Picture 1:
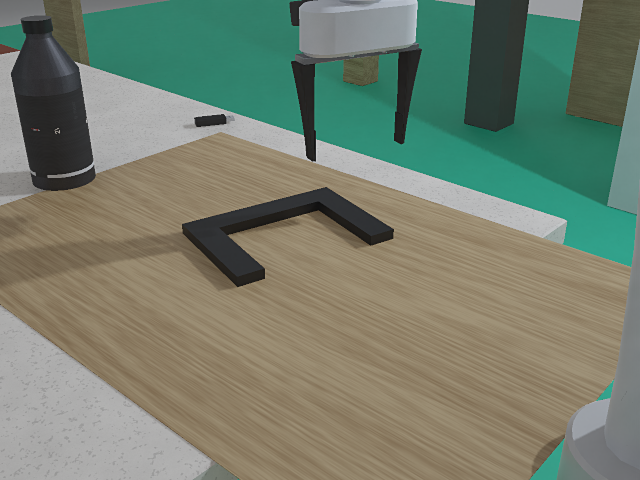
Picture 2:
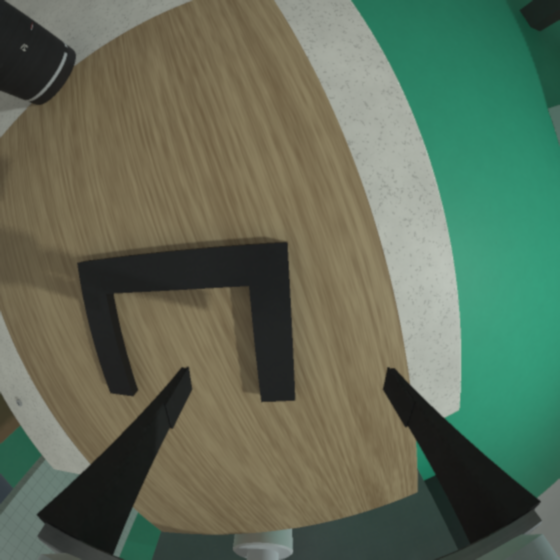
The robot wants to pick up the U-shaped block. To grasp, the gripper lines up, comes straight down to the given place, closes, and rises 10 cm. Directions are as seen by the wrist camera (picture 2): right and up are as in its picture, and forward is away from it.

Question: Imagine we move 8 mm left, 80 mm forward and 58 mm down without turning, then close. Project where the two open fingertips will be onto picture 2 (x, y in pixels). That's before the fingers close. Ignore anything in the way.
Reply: [218, 407] and [333, 408]

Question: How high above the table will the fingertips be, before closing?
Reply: 5 mm

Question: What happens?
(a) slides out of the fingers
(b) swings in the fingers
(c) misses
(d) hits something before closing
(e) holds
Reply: c

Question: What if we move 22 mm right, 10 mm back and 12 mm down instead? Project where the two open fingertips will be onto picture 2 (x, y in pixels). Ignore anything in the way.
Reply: [233, 411] and [428, 401]

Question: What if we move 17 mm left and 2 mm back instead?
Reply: [158, 375] and [353, 382]

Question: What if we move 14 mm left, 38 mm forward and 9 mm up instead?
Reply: [188, 341] and [342, 344]

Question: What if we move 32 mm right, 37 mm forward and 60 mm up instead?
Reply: [260, 259] and [410, 263]

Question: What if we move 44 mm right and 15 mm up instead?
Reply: [282, 351] and [458, 342]

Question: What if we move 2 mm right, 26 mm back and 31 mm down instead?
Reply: [186, 460] and [400, 457]

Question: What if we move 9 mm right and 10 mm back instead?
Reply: [203, 387] and [410, 383]
